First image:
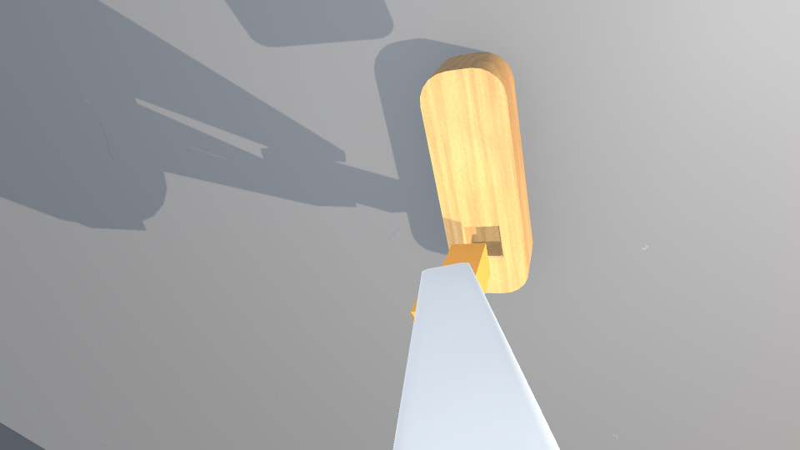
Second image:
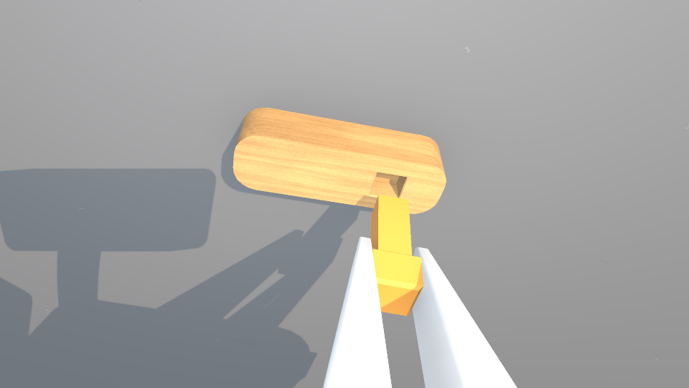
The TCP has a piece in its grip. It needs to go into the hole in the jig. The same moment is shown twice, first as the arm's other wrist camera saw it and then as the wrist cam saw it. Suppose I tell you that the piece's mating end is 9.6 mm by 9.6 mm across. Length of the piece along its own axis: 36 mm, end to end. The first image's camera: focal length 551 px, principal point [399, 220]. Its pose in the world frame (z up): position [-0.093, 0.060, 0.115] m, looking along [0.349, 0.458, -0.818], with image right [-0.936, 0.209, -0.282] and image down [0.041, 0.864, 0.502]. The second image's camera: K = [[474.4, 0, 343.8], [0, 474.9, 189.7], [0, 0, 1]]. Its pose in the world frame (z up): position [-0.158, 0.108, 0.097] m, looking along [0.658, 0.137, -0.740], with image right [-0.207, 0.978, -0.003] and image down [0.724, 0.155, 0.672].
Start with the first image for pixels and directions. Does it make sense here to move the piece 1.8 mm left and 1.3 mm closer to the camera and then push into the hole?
Not yet. That move goes the wrong way. Swing the piece's rear end 3.5 degrees farther from the camera, pivoting on its tip. Shift the piece 1.8 mm right and 1.3 mm closer to the camera. Then slide it straight in.
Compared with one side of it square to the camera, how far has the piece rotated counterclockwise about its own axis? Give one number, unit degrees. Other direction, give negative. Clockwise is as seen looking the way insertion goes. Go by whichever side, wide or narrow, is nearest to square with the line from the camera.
+24.6
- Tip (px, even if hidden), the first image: [471, 257]
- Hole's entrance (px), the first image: [482, 242]
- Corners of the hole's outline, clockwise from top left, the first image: [463, 228], [497, 226], [502, 256], [468, 256]
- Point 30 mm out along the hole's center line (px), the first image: [463, 307]
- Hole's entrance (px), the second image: [388, 186]
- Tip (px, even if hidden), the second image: [389, 206]
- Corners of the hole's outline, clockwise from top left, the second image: [377, 173], [407, 177], [398, 199], [369, 195]
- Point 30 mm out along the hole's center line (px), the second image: [395, 257]
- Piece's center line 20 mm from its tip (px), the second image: [390, 253]
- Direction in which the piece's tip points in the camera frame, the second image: [0.06, -0.65, 0.76]
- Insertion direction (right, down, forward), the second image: [0.00, -0.67, 0.74]
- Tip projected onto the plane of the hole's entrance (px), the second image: [388, 191]
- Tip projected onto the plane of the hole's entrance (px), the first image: [475, 244]
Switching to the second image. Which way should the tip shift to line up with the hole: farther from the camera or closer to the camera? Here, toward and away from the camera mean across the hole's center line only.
Closer
